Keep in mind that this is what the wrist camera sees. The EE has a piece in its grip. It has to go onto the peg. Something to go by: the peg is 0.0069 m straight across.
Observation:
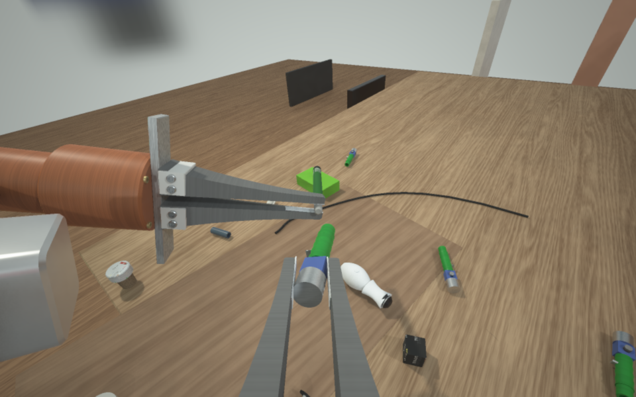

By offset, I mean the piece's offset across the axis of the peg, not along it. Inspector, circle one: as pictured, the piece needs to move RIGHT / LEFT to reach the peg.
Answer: Left
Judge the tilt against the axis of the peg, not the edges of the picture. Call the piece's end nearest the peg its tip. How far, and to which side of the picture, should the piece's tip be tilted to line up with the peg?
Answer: 11° to the left
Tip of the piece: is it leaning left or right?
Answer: Right.
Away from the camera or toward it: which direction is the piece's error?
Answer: Away from the camera.
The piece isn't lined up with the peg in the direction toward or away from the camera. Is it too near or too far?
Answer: Too far
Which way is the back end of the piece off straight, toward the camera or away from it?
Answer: Toward the camera, by 5°.
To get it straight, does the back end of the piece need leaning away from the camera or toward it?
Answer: Away from the camera
